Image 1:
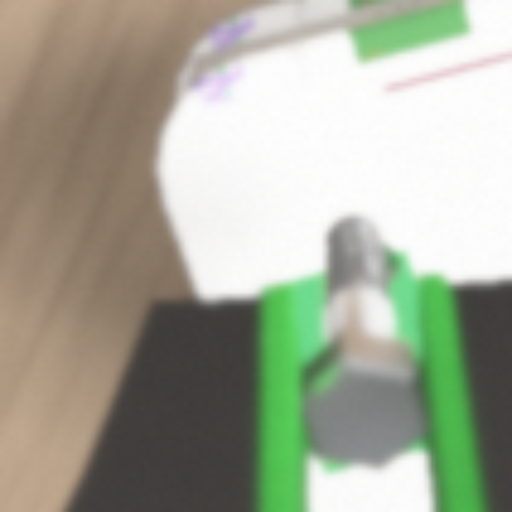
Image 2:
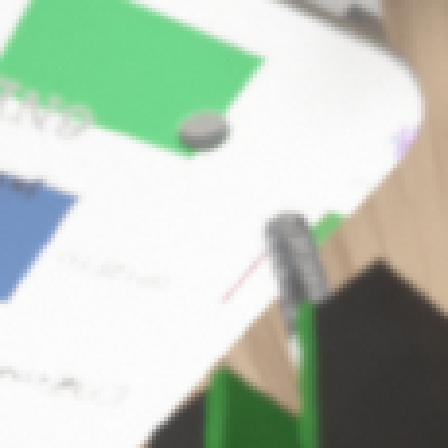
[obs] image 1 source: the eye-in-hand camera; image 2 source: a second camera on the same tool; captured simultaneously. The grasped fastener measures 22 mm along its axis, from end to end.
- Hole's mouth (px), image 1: (369, 265)
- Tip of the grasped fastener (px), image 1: (353, 238)
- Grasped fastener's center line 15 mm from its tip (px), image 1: (360, 350)
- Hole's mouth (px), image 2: (204, 132)
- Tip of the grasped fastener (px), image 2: (284, 225)
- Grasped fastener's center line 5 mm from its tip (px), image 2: (298, 274)
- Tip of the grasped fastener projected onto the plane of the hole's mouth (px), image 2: (264, 156)
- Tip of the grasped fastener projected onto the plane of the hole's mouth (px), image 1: (350, 193)
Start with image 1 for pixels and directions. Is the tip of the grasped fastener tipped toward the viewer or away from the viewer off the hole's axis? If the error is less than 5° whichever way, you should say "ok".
ok
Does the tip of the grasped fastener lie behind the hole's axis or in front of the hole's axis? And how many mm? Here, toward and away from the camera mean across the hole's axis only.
5.7 mm in front
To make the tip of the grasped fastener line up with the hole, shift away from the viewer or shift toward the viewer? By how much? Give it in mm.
5.7 mm away
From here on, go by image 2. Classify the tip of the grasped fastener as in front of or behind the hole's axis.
Behind
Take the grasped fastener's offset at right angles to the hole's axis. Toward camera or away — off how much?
4.1 mm away from the camera.
